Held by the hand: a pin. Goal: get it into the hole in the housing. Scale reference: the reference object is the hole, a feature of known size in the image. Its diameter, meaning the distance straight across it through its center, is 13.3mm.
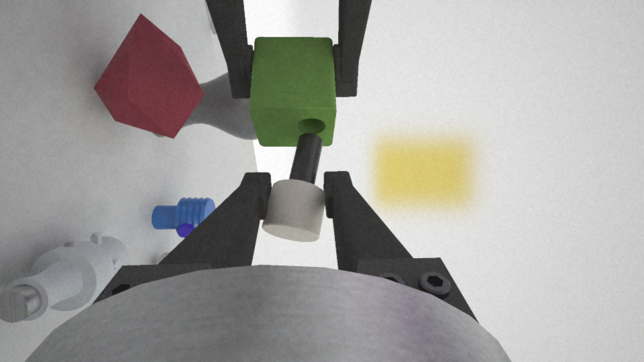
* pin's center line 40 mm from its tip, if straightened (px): (312, 224)
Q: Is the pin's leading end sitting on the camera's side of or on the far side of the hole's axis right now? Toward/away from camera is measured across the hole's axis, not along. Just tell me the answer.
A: far side
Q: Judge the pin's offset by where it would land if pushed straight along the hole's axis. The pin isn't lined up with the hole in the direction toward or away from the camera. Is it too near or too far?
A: Too far
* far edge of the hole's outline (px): (311, 134)
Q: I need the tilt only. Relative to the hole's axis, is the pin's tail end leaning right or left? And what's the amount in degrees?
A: left, 12°
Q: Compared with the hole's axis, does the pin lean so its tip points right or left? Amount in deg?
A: right, 12°
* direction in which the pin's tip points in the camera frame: [0.17, -0.90, 0.41]
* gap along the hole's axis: 4.5 mm
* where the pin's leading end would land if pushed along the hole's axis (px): (311, 130)
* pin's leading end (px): (311, 138)
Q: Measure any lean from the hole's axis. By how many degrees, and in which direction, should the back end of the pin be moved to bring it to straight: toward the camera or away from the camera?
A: 2°, away from the camera
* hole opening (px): (311, 126)
